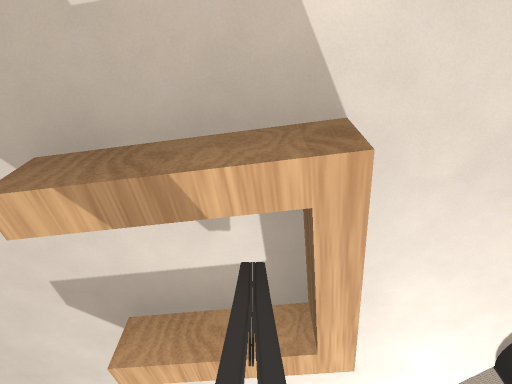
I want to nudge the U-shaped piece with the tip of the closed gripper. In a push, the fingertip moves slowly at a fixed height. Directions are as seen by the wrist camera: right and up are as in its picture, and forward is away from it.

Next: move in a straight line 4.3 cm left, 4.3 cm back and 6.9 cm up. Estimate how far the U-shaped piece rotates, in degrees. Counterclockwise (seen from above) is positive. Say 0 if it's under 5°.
0

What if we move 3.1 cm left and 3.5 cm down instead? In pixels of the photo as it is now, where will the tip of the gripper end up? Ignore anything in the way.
(190, 347)

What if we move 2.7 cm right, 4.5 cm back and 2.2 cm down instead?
(329, 381)

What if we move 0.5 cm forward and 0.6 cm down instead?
(252, 286)

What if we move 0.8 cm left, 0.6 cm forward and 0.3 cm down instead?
(237, 278)
